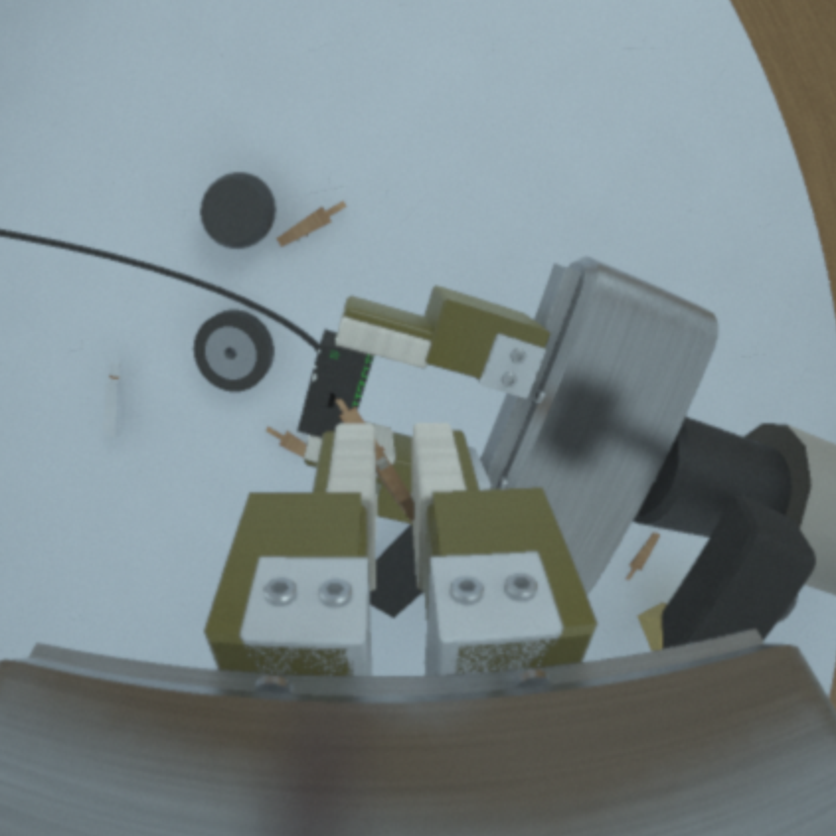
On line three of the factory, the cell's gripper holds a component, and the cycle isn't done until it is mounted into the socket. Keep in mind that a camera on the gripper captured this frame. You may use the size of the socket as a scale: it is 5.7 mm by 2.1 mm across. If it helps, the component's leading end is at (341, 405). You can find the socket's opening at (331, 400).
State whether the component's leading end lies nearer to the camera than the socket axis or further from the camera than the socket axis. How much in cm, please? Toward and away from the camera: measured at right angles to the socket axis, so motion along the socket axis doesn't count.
nearer, 0.27 cm
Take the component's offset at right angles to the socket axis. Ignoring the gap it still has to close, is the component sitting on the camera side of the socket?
Yes
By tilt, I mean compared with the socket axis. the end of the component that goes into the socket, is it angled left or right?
left
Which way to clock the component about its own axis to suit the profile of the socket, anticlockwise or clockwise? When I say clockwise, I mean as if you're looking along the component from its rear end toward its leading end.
clockwise
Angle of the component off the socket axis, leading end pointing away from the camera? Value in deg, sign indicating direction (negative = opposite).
-4
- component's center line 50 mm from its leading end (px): (410, 507)
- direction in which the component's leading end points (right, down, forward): [-0.35, -0.44, 0.83]
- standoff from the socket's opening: 0.92 cm
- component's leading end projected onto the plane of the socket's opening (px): (343, 394)
